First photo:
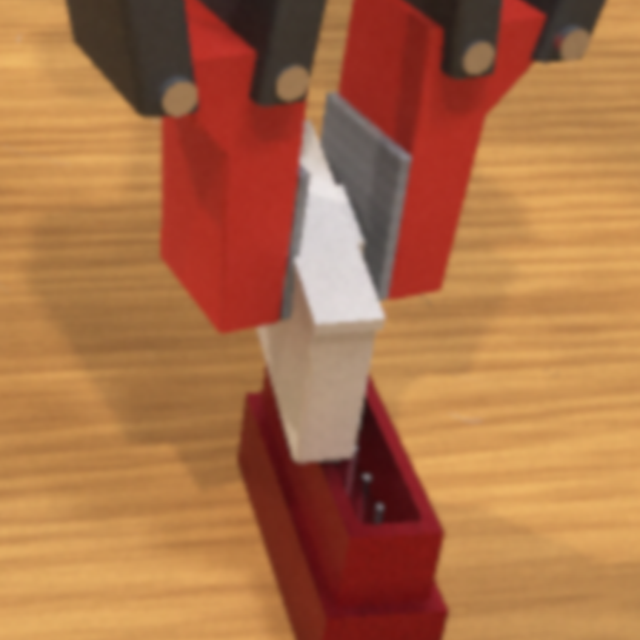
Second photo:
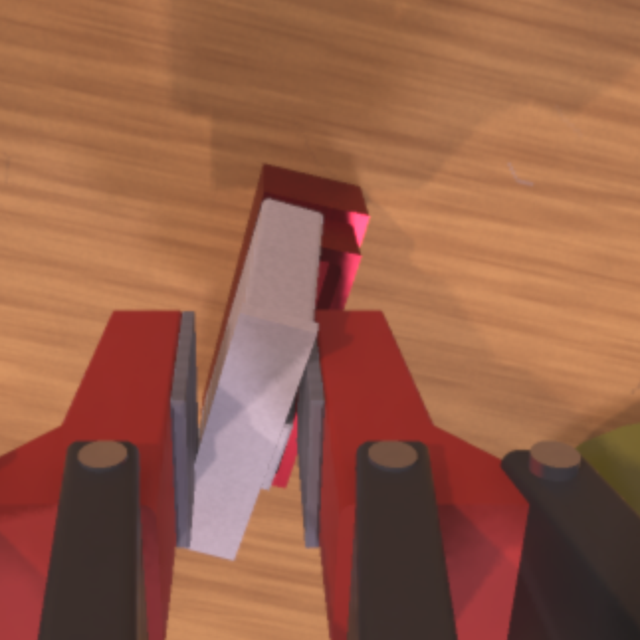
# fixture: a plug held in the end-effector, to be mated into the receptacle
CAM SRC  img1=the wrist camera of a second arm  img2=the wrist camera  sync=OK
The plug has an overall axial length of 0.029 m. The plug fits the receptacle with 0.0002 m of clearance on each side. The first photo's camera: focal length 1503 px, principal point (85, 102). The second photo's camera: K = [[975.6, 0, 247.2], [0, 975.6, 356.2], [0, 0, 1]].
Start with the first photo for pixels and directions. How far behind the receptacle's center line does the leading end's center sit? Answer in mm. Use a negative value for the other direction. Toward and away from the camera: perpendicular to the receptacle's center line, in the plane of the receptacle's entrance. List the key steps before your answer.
The first photo: leading end at (293, 357), receptacle at (349, 426)
The second photo: leading end at (259, 317), receptacle at (280, 371)
Let g be the gap along the axis, d the offset away from the first photo's camera, and s the offset to the right in the first photo
s ≈ -9.7 mm
In the first photo it looks 8.3 mm out along the axis: 0.78 g + 0.63 d + 0.02 s = 8.3
In the second photo it looks -8.2 mm out along the axis: 0.5 g - 0.68 d + 0.54 s = -8.2
Solving: g = 4.6 mm, d = 7.8 mm
So: 7.8
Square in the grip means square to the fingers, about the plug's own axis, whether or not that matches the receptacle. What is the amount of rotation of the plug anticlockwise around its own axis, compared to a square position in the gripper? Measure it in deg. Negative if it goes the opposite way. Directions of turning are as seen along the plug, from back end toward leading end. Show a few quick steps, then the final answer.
Across its leading end, its midline runs from (265, 359) to (321, 354)
Square in the fingers, that would run from (267, 364) to (318, 349)
So it's rolled about 14° clockwise
So: -14
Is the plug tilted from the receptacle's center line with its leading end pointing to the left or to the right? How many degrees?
0°
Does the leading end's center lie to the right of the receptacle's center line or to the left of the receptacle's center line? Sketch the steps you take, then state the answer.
Leading end at (293, 357), receptacle at (349, 426)
Gap along the axis ≈ 4.7 mm
Pushed straight in, it lands at (289, 381)
Its miss has a component of 66.6 px to the left
Scale that way ≈ 6.89 px/mm
Offset = 66.6 / 6.89 = 9.7 mm
So: left
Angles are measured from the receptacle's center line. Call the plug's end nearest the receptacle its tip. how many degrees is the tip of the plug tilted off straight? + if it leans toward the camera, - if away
-10°
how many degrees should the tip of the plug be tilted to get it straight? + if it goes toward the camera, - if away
+10°
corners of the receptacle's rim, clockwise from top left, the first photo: (286, 344), (341, 342), (424, 521), (360, 525)
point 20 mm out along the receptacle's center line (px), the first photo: (369, 314)
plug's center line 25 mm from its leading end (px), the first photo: (310, 234)
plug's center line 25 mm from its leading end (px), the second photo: (240, 429)
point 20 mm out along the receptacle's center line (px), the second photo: (284, 442)
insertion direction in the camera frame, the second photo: [0.00, -0.48, 0.88]
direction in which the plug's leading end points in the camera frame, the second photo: [0.11, -0.60, 0.79]
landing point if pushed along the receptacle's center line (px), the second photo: (258, 303)
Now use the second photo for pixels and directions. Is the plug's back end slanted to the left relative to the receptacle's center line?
yes
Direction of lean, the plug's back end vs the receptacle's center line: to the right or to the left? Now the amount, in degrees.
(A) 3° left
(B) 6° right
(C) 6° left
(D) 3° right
C
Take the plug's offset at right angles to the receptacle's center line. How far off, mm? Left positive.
3.0 mm
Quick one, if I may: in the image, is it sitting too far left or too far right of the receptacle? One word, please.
left
